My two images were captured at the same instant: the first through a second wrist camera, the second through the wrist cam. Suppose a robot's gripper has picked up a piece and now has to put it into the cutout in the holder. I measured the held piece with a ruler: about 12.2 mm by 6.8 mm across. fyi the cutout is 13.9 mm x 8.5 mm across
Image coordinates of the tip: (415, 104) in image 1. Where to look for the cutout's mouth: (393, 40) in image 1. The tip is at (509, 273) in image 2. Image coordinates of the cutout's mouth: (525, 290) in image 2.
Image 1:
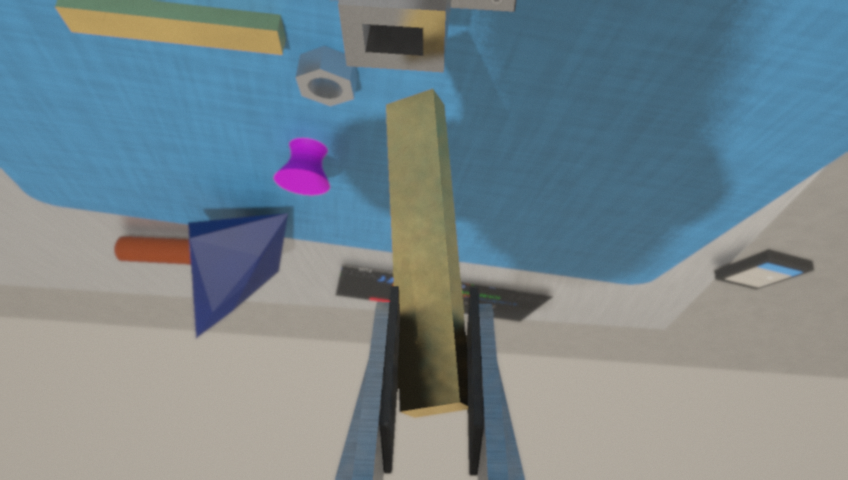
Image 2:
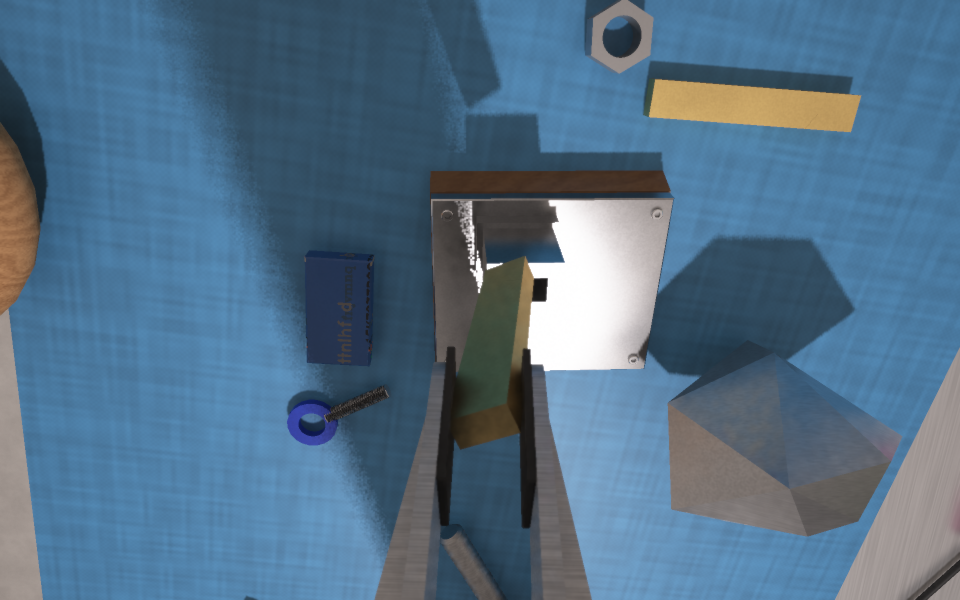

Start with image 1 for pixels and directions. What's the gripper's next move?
Tilt the piece's rear end 9.3° left and 3.2° to the near side, pivoting on its tip. Twist it 24.3° clockwise, as seen from its rear end. Move the piece 0.0073 m left and 0.0099 m to the near side. Then guide it straight in.
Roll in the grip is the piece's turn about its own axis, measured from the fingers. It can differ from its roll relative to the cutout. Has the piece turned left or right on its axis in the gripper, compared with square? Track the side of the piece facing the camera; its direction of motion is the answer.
left
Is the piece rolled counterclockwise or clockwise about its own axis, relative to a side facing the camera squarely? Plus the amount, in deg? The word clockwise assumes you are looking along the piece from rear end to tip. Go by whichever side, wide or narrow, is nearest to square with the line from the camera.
22.8° counterclockwise
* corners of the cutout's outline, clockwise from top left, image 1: (361, 23), (423, 27), (423, 56), (364, 52)
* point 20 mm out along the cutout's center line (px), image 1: (382, 105)
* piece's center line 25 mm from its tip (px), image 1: (421, 195)
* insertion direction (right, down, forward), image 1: [0.09, -0.85, 0.51]
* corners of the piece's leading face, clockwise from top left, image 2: (485, 269), (525, 255), (534, 276), (494, 290)
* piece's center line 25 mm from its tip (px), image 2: (502, 312)
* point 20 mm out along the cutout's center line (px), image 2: (532, 325)
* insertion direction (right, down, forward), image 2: [-0.04, -0.50, 0.86]
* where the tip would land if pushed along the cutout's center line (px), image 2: (507, 258)
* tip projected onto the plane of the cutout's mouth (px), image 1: (419, 75)
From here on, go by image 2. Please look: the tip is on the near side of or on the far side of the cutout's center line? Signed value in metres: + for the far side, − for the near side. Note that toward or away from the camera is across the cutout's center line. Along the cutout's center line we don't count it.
-0.0118
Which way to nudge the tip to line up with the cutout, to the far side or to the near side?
far side
